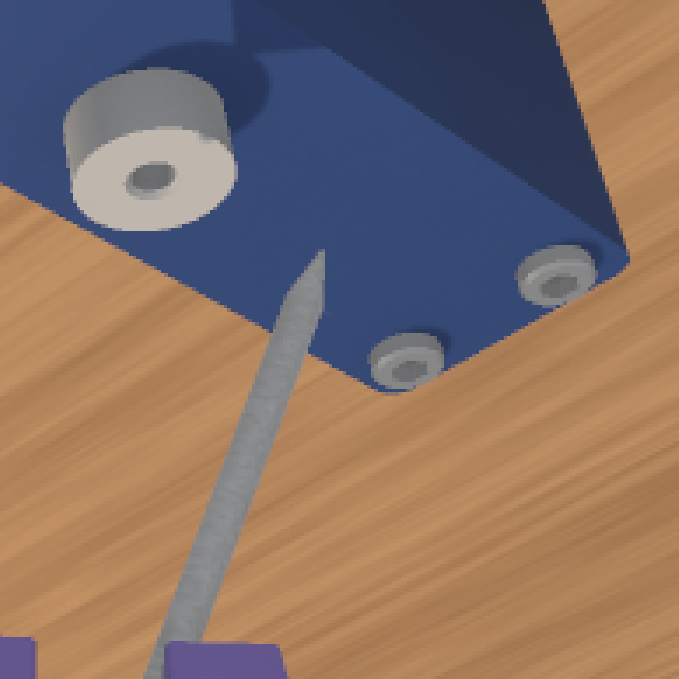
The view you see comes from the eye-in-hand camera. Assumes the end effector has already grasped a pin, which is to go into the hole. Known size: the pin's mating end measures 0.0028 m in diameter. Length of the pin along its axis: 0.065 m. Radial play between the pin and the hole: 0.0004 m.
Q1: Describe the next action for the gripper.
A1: Tilt the pin's rear end 30° right and 10° towards the camera, pivoting on its leading end. Shift the pin 11.3 mm left. Then guide it straight in.
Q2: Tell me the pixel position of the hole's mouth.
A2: x=154, y=181
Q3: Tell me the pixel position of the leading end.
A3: x=323, y=251
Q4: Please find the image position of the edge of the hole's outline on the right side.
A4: x=177, y=176
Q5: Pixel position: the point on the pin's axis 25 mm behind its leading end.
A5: x=208, y=562
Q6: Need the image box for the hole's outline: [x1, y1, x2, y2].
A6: [131, 166, 177, 195]
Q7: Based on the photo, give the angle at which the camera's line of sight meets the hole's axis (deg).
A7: 52°
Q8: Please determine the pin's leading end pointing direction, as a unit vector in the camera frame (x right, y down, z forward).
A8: [0.38, -0.85, 0.37]
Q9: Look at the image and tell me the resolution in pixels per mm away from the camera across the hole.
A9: 8.0
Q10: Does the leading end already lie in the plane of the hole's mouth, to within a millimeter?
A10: No
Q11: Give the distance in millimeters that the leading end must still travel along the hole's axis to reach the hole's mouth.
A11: 9.3 mm
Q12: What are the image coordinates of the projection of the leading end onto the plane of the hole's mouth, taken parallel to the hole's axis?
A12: x=300, y=154
